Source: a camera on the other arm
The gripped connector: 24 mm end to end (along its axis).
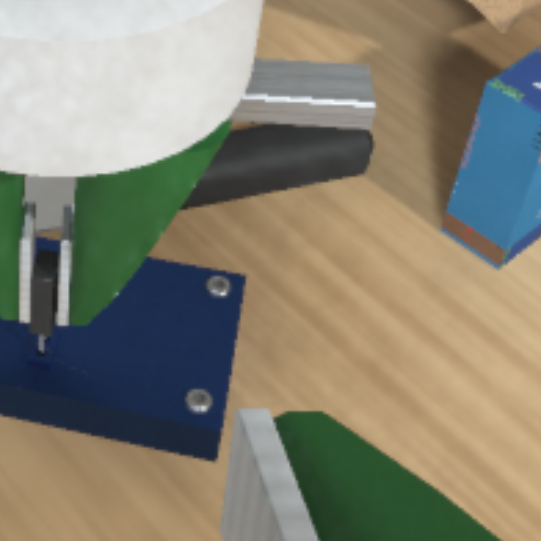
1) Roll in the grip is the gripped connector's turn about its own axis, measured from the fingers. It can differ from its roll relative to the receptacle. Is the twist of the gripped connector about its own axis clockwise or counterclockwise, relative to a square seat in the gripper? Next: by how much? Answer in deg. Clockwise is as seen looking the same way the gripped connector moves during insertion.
Unclear from this view: probably between 39 degrees clockwise and 1 degree clockwise. I'd look again from closer, or from another side.

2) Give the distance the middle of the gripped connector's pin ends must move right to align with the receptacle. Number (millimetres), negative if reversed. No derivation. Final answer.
-0.1

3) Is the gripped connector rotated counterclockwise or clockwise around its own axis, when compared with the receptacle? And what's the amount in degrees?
Unclear from this view: somewhere between 26 degrees clockwise and 11 degrees counterclockwise. A closer look or another angle would help.

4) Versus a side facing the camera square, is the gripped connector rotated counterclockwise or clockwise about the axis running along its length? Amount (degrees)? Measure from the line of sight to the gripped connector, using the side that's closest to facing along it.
Hard to tell from this view: probably between 20 degrees clockwise and 17 degrees counterclockwise. A closer look or another angle would help.

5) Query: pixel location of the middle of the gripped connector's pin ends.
(43, 342)

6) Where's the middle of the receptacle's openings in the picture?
(42, 345)

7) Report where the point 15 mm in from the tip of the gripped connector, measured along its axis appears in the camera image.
(45, 295)

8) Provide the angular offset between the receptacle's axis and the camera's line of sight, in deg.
38

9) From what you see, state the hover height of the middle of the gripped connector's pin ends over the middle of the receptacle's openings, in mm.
0.7

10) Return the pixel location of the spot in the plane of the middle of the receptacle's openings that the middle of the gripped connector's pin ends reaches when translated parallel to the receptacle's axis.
(43, 344)

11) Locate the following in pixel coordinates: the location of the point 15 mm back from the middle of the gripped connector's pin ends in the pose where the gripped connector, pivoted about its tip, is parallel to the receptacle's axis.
(44, 296)
